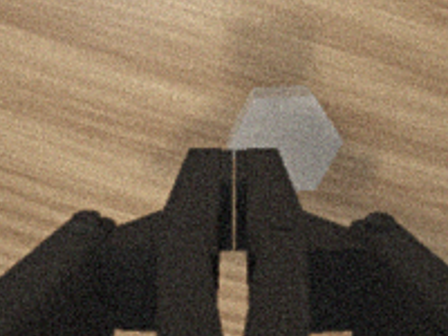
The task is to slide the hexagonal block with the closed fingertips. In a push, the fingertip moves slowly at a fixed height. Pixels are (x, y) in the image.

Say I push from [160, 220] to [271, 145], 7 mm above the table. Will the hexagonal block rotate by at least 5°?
No
